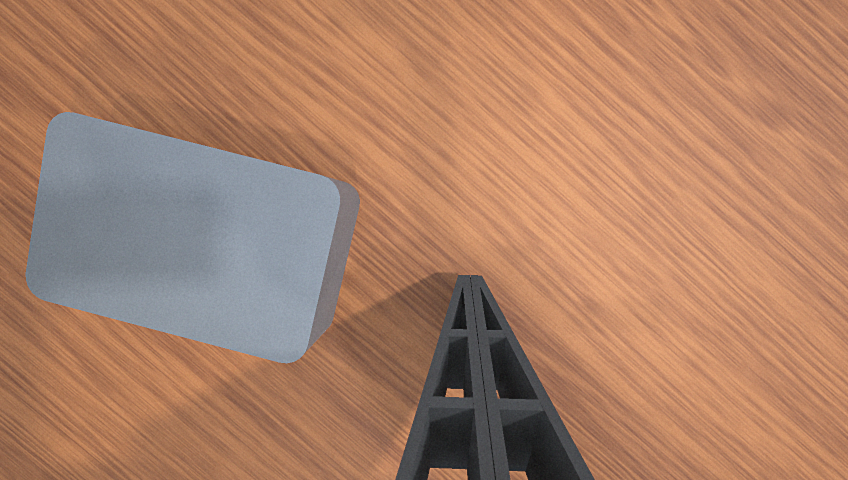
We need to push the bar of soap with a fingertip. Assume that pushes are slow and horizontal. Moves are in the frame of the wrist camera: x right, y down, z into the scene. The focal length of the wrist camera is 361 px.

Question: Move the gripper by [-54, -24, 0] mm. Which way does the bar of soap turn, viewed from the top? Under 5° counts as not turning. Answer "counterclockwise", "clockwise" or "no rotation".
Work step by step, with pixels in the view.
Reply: The push goes from [468, 295] to [304, 221].
In the view, it goes mostly left.
The center of mass is at [206, 236]. Projected to the push's height, it's at [220, 234].
The push's line passes above the center of mass.
Pushing left, above the center of mass, turns it counterclockwise.
Answer: counterclockwise

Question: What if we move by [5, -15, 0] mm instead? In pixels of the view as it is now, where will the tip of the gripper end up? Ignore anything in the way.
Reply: [482, 249]

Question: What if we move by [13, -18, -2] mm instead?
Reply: [510, 240]

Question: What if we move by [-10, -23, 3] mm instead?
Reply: [436, 226]
